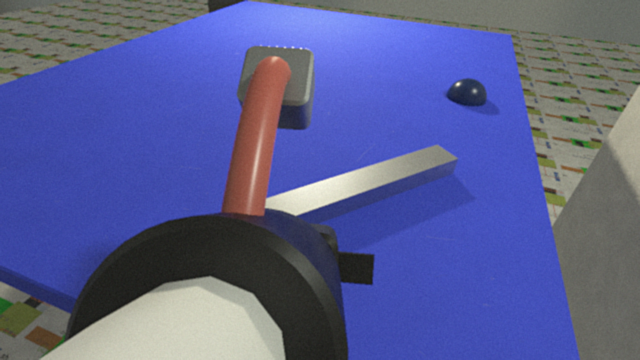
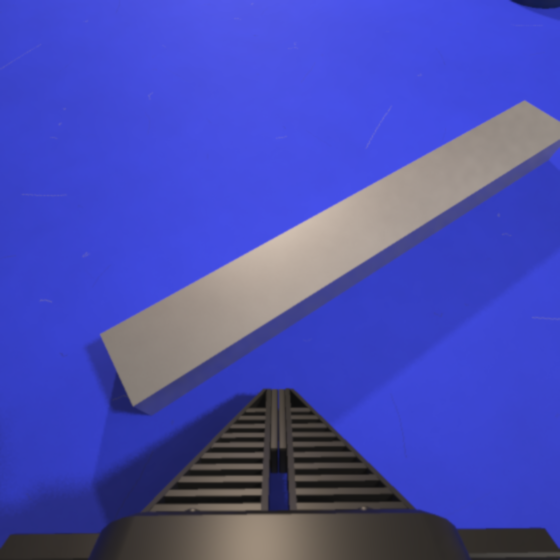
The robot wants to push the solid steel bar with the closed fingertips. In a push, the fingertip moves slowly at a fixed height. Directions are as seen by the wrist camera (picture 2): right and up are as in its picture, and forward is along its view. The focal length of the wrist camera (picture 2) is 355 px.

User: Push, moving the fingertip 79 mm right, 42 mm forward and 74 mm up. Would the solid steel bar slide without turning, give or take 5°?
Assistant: Yes.
